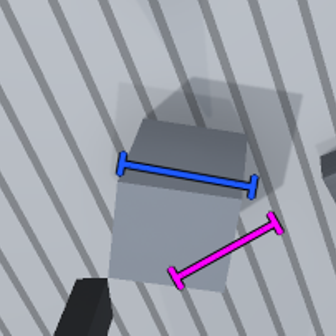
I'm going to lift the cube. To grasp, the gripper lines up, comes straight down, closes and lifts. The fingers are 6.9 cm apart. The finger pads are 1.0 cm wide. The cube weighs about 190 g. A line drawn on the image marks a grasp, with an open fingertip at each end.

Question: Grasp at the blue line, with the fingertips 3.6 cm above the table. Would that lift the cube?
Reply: Yes
